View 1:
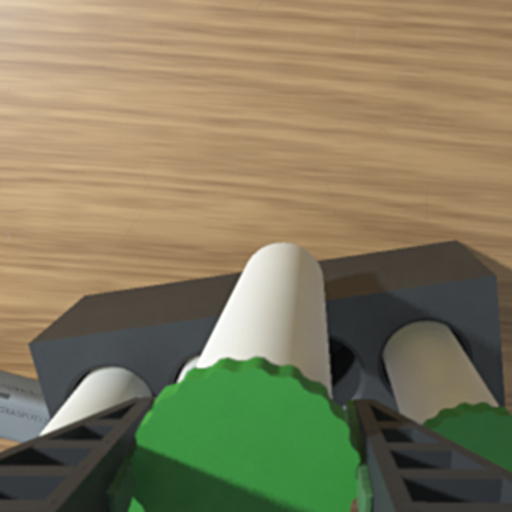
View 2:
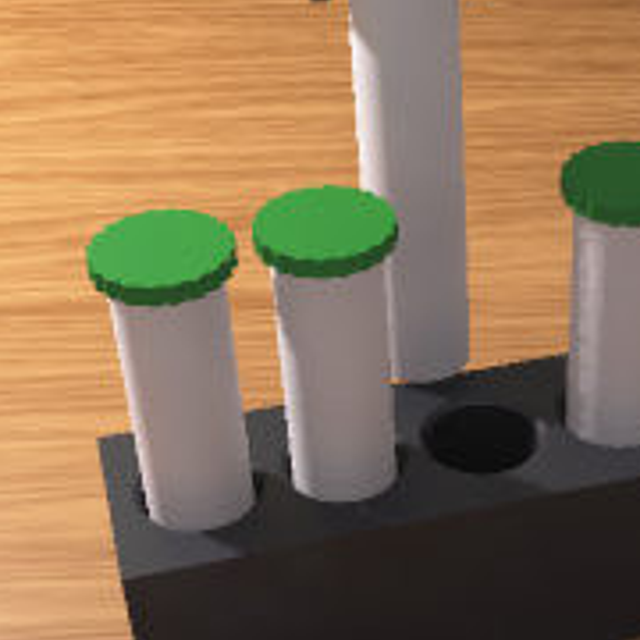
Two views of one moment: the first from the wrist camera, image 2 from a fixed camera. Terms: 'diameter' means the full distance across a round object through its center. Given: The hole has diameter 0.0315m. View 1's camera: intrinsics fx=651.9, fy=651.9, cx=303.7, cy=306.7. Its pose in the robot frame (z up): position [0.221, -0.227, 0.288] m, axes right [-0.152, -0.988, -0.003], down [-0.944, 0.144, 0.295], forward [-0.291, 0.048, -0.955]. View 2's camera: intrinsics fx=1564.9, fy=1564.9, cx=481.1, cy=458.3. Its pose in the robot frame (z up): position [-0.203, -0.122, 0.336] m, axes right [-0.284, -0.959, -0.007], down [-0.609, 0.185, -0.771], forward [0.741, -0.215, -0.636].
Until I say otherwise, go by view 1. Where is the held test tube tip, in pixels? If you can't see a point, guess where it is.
(283, 281)
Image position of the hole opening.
(319, 378)
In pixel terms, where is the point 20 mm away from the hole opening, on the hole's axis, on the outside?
(320, 401)
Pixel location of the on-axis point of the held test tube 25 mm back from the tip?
(279, 299)
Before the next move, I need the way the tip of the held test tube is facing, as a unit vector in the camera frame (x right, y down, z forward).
[0.01, -0.26, 0.97]
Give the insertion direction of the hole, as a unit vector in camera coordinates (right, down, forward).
[0.00, -0.30, 0.96]
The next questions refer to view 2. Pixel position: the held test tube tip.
(422, 357)
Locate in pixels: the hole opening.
(482, 433)
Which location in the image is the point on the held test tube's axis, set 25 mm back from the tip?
(418, 285)
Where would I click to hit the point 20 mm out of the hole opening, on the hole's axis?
(482, 375)
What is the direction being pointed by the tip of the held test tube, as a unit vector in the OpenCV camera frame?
[0.02, 0.80, 0.61]
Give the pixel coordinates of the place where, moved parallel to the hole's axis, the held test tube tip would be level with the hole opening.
(422, 359)
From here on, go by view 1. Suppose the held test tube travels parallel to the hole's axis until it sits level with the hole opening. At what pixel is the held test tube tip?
(283, 281)
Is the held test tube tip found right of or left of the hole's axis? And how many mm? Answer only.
13.7 mm left
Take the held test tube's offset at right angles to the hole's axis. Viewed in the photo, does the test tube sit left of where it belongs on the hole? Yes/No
Yes
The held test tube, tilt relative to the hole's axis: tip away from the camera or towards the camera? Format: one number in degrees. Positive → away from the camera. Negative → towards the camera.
+2.3
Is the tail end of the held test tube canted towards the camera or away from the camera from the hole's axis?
Towards
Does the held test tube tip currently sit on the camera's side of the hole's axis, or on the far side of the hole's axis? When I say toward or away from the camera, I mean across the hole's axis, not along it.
Camera's side
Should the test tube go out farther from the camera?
Yes
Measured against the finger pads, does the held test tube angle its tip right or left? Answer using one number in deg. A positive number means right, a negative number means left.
+1.4
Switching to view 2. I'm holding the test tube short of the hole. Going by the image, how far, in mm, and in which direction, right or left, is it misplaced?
16.7 mm, left
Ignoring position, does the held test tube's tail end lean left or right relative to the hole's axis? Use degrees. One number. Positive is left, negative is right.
+0.8
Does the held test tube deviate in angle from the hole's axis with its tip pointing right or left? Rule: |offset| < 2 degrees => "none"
none
